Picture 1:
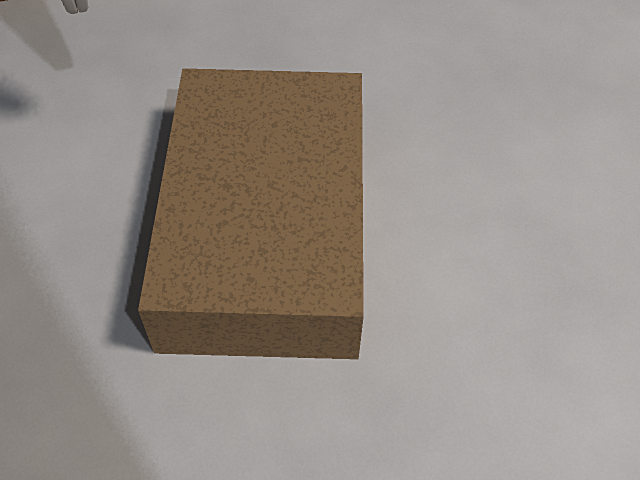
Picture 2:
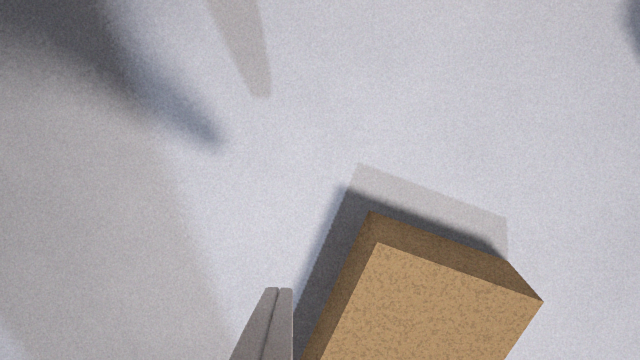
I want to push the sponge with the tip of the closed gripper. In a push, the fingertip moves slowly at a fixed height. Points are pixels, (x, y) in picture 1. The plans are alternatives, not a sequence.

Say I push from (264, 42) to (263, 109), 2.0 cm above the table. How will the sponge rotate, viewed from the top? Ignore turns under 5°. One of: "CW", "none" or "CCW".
none

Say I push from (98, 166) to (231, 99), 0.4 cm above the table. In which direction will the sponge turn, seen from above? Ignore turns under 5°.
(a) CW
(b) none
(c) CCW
a

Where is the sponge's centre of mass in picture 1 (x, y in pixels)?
(264, 204)

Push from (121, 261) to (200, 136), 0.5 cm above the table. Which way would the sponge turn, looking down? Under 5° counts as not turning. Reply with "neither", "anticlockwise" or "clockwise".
clockwise

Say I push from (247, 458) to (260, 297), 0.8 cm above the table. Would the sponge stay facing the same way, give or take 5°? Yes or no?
Yes

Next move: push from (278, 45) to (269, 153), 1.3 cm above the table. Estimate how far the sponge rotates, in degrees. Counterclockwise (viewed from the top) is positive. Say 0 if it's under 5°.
0
